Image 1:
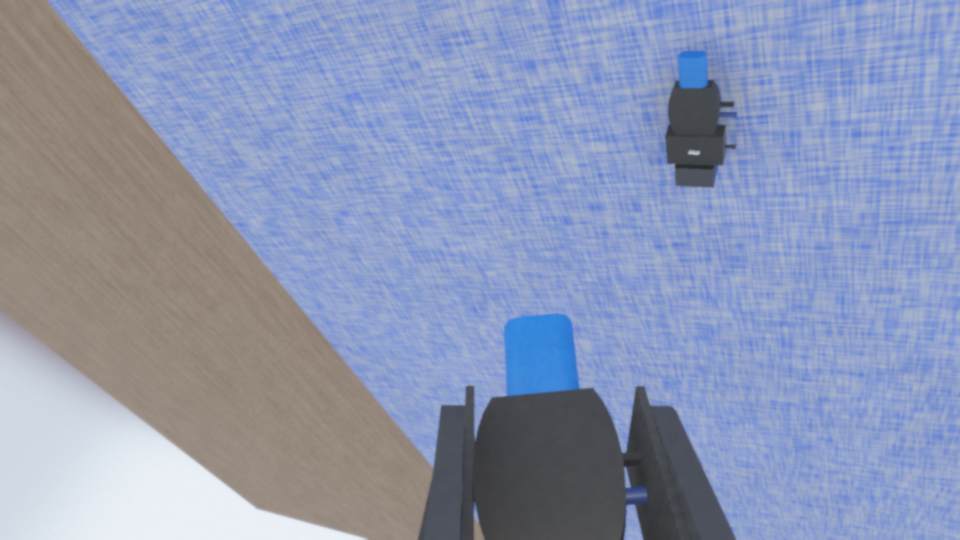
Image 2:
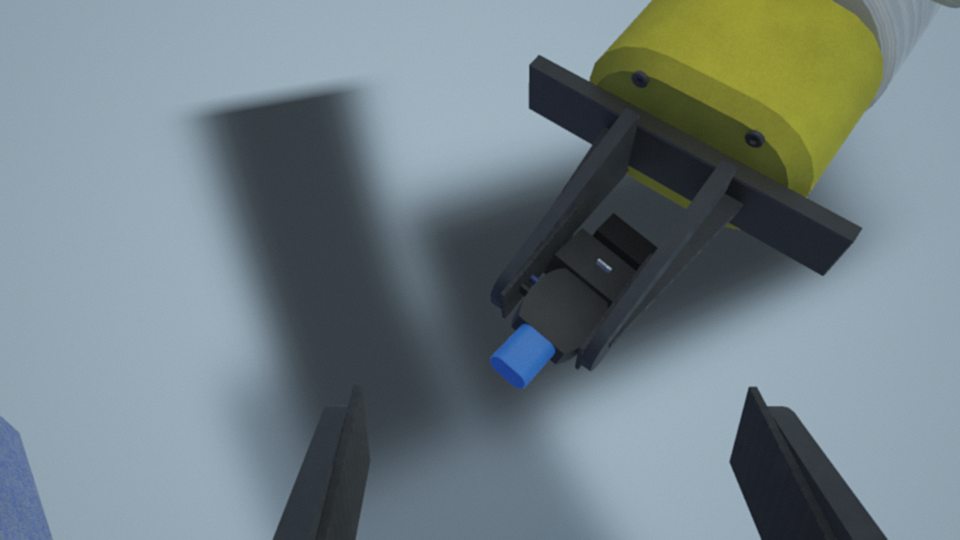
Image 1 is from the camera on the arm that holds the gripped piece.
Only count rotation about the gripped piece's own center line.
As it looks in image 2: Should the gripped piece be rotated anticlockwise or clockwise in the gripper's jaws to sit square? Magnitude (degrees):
anticlockwise, 10°
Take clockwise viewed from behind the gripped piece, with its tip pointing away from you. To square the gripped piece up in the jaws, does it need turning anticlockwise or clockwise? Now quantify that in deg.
clockwise, 10°
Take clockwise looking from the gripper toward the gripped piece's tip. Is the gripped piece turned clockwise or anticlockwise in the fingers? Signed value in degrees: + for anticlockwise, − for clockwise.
10
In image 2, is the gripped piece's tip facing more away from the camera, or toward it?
toward
